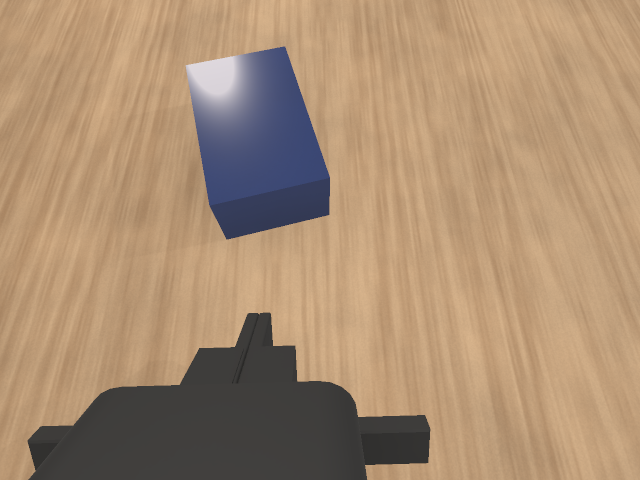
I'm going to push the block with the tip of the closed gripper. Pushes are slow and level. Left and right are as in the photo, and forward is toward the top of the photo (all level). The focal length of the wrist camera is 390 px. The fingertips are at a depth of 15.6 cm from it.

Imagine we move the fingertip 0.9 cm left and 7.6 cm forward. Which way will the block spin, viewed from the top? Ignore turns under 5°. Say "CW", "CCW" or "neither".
neither

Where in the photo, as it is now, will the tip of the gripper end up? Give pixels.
(252, 181)

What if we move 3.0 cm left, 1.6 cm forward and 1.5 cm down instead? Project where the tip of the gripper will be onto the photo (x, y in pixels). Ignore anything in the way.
(202, 311)
